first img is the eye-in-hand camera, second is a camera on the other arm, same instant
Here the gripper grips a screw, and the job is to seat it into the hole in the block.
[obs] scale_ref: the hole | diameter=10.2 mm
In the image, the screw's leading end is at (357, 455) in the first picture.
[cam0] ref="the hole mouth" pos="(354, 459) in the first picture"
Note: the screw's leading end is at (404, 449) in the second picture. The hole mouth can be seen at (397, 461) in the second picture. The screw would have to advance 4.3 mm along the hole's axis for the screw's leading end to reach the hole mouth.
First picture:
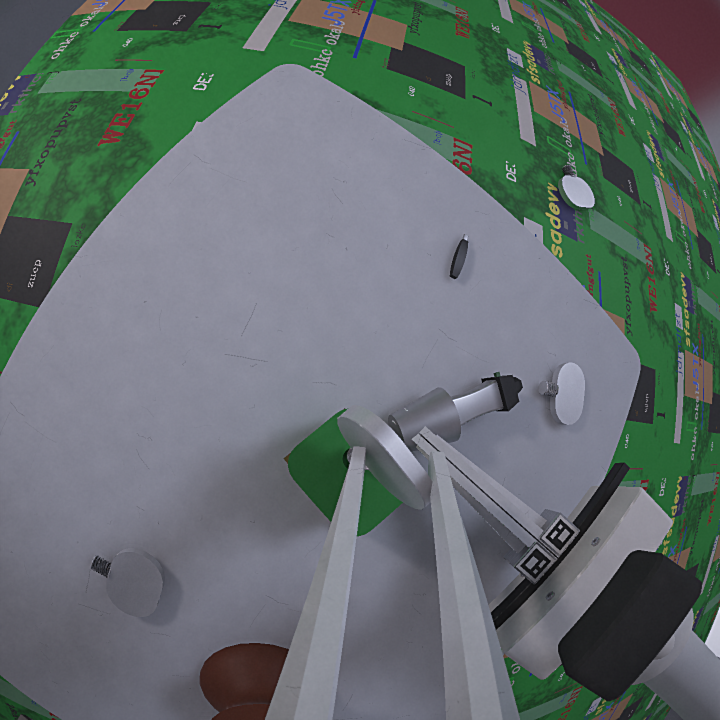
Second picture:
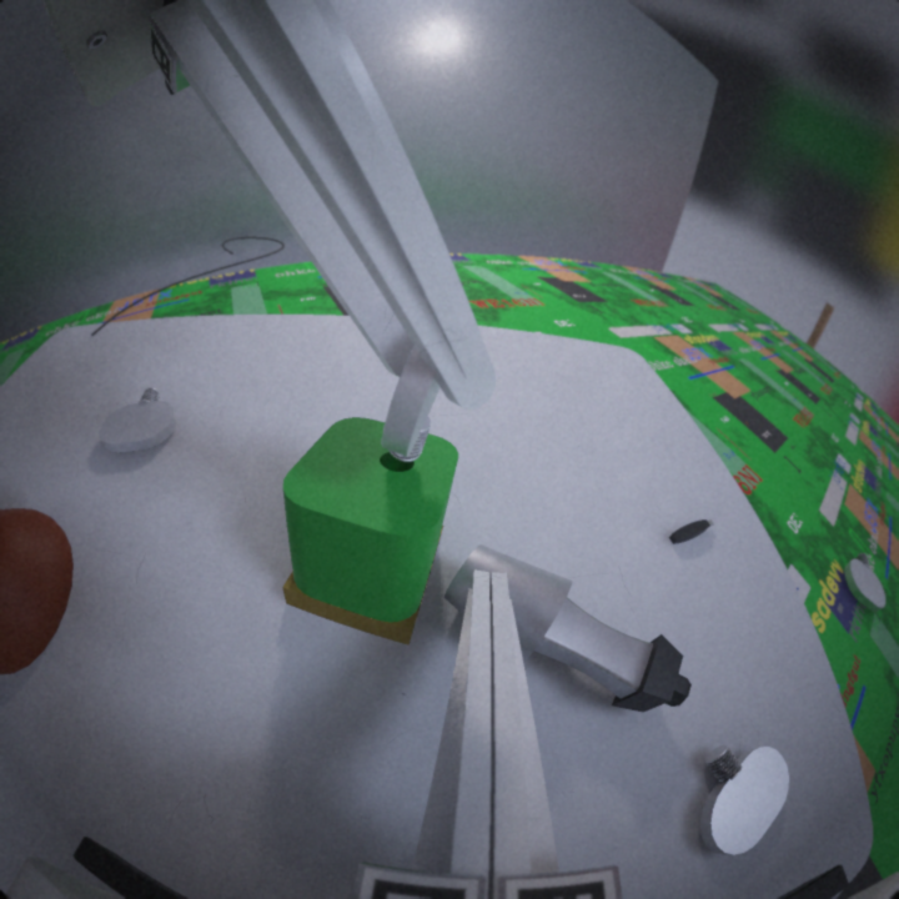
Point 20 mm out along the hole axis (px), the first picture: (361, 460)
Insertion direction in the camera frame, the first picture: [-0.15, 0.27, 0.95]
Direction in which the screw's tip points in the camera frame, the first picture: [-0.37, 0.21, 0.90]
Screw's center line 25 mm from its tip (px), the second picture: (426, 379)
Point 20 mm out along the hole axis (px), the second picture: (405, 399)
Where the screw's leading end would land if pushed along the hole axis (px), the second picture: (402, 461)
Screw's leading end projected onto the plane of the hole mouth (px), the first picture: (356, 455)
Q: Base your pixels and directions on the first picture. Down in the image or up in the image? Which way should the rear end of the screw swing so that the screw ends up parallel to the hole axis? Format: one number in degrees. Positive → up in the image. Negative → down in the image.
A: 2
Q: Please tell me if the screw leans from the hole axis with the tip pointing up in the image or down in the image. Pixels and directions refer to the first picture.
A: Up
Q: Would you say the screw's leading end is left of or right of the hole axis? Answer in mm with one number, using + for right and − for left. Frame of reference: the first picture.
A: 1
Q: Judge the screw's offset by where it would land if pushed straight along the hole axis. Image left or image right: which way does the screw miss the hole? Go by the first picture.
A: Image right
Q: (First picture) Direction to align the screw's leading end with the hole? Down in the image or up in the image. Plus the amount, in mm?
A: Down, 1 mm
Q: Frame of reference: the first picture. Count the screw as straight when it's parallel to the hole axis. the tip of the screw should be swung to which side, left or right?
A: right
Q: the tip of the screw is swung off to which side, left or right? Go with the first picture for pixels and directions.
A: left
